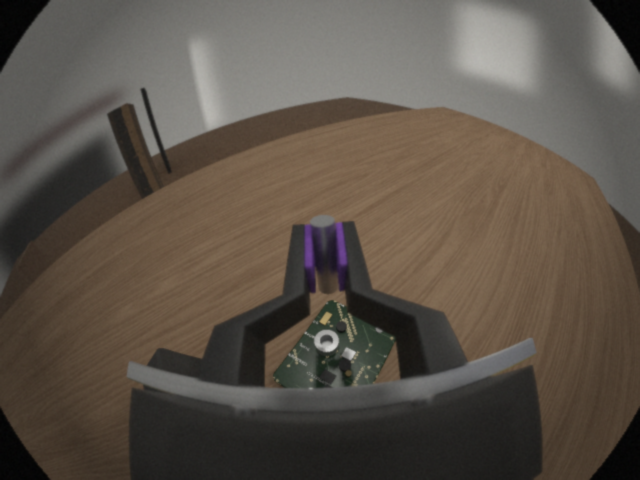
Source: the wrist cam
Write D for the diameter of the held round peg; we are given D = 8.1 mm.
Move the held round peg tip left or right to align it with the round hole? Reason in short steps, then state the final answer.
Lower end at (328, 287), round hole at (326, 340)
Gap along the axis ≈ 60.6 mm
Pushed straight in, it lands at (331, 339)
Its miss has a component of 5.5 px right
Scale that way ≈ 1.58 px/mm
Offset = 5.5 / 1.58 = 3.5 mm
Answer: left

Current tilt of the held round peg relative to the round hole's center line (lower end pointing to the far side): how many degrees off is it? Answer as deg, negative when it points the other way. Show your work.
If it were straight, the held round peg would be seen about 35° from end-on
It's seen about 44° from end-on
Its tail end leans 44 - 35 = 9° to the far side, so its lower end points to the near side
Answer: -9
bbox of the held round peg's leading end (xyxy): [318, 280, 338, 294]
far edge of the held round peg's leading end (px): (327, 280)
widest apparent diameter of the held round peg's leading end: 20 px
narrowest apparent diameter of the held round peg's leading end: 14 px
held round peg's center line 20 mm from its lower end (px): (324, 247)
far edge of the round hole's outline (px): (325, 334)
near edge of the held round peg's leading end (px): (329, 294)
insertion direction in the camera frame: [0.07, 0.72, 0.69]
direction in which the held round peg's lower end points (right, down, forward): [0.09, 0.83, 0.55]
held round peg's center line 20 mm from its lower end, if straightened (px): (325, 253)
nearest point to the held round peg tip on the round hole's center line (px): (319, 287)
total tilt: 10°
